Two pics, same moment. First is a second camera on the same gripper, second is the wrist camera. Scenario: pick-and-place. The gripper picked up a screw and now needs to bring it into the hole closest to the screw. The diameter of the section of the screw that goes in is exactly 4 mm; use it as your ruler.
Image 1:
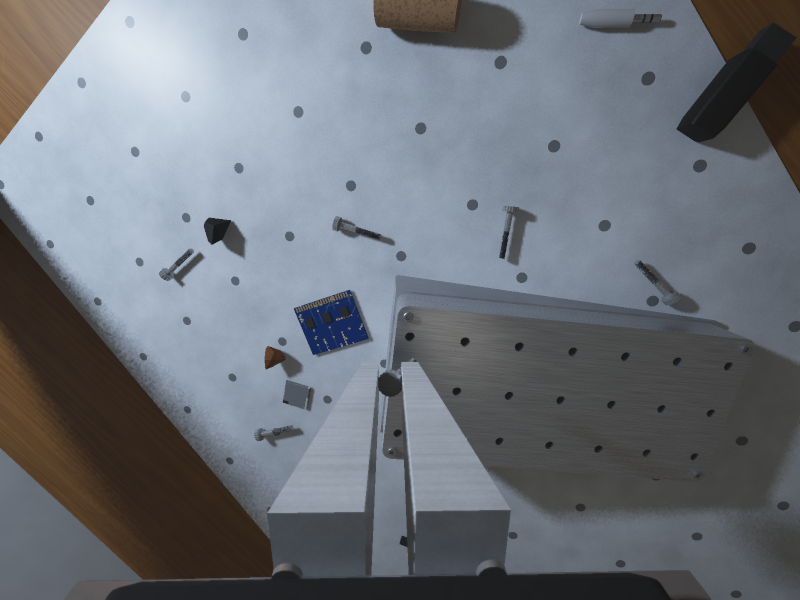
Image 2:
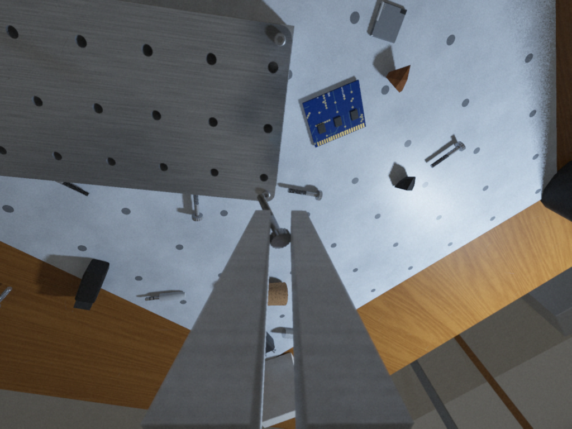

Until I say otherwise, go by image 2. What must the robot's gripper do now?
Swing the screw's back end 21° left and 6° closer to the camera, pivoting on its tip. Shift the screw 2.0 mm farther from the camera. Then push it straight in.
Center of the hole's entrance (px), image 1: (409,336)
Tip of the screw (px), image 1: (412,362)
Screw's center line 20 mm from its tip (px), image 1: (398,375)
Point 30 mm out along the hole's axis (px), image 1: (413,361)
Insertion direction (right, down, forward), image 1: [-0.03, -0.27, 0.96]
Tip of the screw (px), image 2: (260,196)
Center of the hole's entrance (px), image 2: (263,177)
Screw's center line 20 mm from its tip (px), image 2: (272,222)
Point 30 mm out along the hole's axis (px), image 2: (260,204)
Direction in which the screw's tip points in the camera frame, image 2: [-0.34, -0.64, 0.69]
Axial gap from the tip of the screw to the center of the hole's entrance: 26.1 mm
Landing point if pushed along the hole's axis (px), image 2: (263,174)
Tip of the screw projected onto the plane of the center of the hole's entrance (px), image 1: (410,340)
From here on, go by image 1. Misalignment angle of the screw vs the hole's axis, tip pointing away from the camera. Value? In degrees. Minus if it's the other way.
+12
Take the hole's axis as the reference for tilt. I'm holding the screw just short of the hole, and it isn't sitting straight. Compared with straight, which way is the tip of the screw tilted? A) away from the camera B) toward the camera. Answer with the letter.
A
